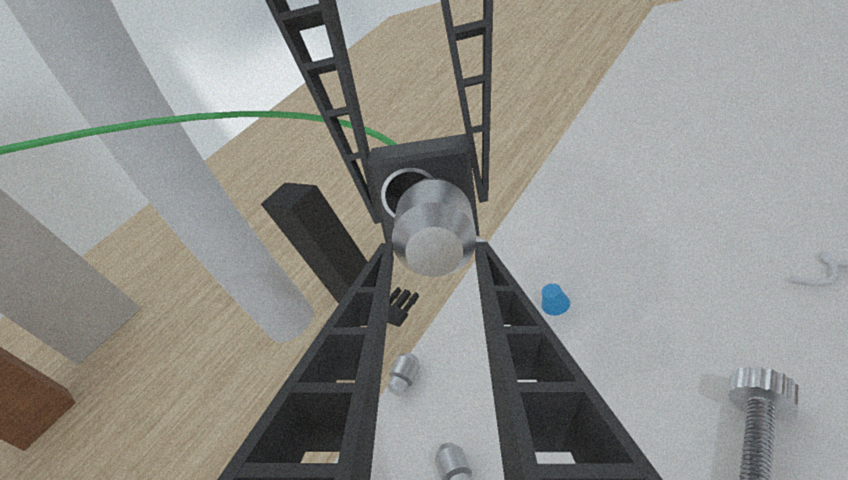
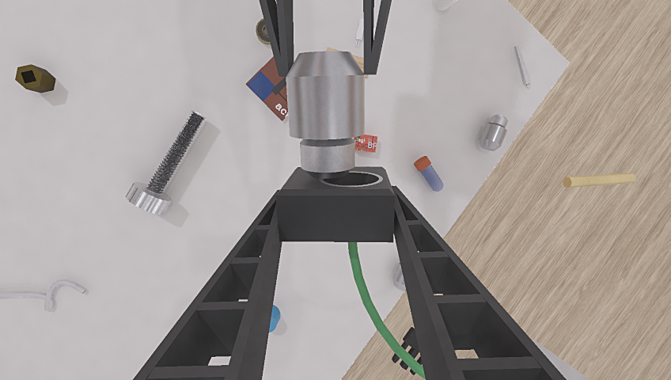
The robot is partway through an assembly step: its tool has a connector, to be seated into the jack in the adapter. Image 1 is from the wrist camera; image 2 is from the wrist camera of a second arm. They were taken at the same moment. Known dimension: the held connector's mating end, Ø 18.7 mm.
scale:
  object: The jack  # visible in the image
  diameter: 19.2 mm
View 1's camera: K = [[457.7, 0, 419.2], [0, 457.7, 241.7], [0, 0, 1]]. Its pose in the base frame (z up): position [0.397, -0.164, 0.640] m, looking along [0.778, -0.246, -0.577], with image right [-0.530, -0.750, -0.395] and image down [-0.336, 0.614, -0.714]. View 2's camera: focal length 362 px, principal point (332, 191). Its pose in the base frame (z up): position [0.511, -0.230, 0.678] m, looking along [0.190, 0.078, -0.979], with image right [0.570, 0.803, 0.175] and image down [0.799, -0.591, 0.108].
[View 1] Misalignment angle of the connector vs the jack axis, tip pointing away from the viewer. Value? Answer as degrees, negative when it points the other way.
1
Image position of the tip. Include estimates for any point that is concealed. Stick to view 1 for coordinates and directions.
(433, 199)
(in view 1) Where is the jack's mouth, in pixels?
(411, 196)
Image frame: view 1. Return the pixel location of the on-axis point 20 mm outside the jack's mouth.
(408, 220)
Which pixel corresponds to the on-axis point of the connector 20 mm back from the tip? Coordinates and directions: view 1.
(433, 223)
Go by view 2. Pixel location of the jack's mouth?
(350, 178)
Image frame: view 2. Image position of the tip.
(328, 173)
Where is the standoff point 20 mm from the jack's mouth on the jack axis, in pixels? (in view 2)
(350, 119)
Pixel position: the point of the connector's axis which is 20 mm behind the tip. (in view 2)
(326, 115)
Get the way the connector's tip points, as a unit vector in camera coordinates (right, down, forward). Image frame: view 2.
[0.03, 0.95, 0.30]
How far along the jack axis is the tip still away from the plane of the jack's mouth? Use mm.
1.3 mm
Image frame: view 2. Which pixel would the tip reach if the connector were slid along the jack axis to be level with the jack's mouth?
(328, 177)
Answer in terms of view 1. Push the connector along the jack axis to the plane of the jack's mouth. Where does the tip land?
(433, 197)
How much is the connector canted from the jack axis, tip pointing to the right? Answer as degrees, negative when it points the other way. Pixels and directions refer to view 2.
0
